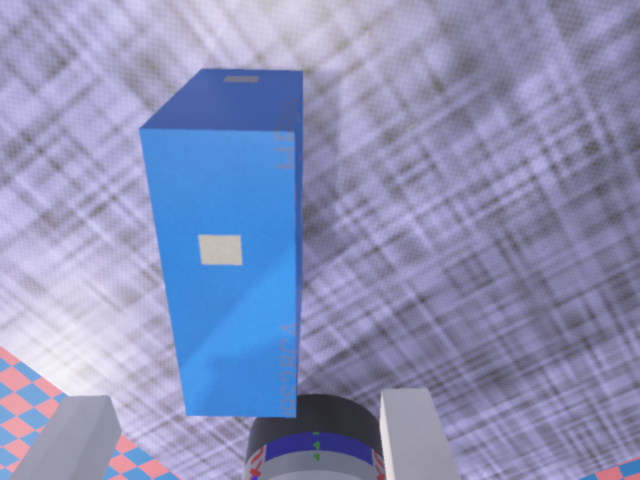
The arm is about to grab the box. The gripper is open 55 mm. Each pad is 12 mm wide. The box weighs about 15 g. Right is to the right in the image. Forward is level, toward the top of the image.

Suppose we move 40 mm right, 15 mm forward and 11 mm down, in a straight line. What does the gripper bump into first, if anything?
The box

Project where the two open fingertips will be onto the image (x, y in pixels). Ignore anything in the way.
[306, 323] and [568, 317]
